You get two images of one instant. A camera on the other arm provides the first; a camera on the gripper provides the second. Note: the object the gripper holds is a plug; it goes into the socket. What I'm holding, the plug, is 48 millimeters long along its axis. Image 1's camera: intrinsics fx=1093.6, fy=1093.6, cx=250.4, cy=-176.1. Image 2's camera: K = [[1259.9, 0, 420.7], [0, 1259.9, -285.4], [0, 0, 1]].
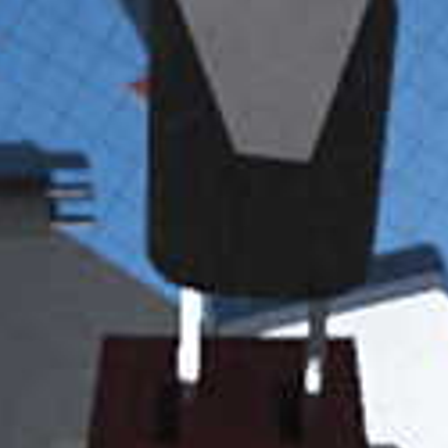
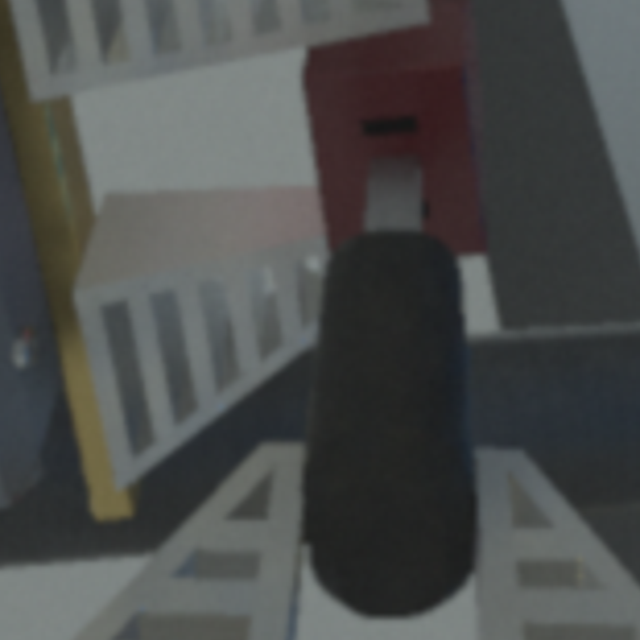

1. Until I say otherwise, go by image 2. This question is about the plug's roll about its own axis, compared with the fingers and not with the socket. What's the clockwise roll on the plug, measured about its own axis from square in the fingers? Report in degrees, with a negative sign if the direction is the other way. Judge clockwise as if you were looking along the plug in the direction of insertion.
-5
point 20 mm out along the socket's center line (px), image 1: (230, 263)
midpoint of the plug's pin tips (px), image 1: (251, 384)
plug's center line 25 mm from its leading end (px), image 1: (263, 187)
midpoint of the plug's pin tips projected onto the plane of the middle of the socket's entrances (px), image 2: (400, 184)
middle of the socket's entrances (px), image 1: (228, 412)
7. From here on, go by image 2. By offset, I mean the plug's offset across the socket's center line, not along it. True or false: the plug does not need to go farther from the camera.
True
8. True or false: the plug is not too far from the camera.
False
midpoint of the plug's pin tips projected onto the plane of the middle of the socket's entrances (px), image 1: (250, 409)
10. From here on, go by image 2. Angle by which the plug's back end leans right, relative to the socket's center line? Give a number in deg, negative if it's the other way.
2
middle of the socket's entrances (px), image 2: (395, 169)
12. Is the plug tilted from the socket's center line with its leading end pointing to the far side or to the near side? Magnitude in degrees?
near side, 1°
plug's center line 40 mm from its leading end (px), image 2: (390, 473)
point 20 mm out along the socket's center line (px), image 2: (386, 275)
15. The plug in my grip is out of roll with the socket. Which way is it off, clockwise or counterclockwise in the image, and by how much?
Clockwise, by 3°.
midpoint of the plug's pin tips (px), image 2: (399, 202)
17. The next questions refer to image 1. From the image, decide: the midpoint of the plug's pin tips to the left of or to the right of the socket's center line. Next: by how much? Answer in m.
right, 0.002 m
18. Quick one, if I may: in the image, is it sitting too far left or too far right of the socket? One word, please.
right
